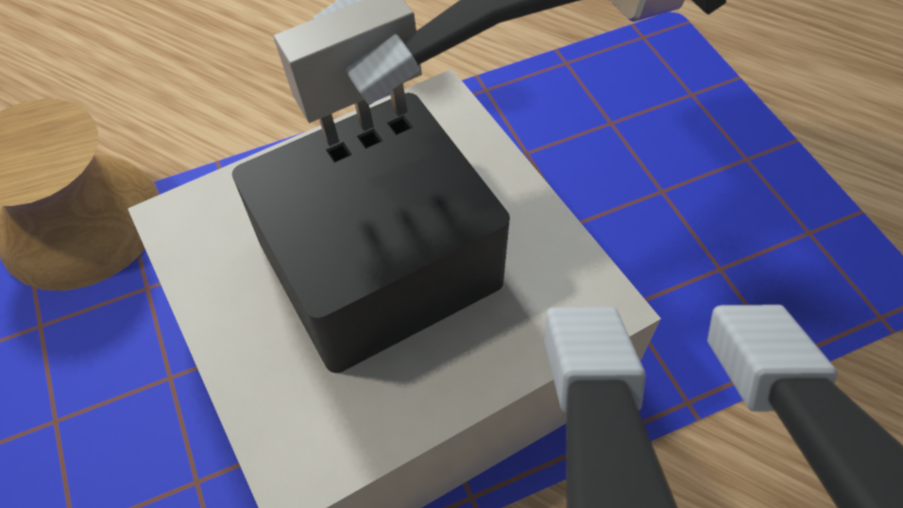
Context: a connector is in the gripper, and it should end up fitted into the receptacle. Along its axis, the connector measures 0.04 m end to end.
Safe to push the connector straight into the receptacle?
Not yet. Swing the connector's rear end 3.0° right, pivoting on its lower end. Roll it 2.5° counterclockwise, as seen from its rear end. Move the connector 12.4 mm away from the camera. Then push it straight in.
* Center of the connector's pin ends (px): (366, 125)
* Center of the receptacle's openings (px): (369, 138)
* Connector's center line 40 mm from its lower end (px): (343, 24)
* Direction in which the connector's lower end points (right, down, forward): [0.09, 0.54, 0.84]
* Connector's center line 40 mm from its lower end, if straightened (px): (351, 25)
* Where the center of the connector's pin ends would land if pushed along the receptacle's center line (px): (372, 165)
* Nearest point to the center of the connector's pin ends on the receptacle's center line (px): (363, 97)
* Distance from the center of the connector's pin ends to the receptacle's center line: 12.4 mm
